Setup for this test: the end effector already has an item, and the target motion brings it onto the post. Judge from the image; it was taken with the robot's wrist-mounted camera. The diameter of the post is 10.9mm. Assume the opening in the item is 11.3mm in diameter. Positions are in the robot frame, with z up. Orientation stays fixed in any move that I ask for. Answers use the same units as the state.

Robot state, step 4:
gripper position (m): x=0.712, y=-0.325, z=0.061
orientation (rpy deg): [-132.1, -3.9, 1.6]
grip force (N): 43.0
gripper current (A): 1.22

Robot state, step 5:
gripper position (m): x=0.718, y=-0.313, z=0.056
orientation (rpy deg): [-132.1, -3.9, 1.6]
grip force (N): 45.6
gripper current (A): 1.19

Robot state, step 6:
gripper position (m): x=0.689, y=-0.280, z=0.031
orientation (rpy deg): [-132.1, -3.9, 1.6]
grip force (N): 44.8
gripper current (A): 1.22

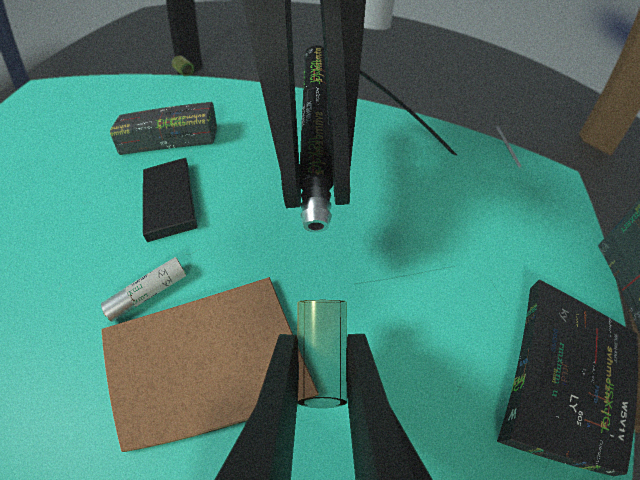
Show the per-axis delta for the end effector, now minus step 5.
x=-0.029, y=0.033, z=-0.025
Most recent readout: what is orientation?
[-132.1, -3.9, 1.6]
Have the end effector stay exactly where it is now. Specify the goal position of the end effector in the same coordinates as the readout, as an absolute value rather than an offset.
x=0.689, y=-0.280, z=0.031
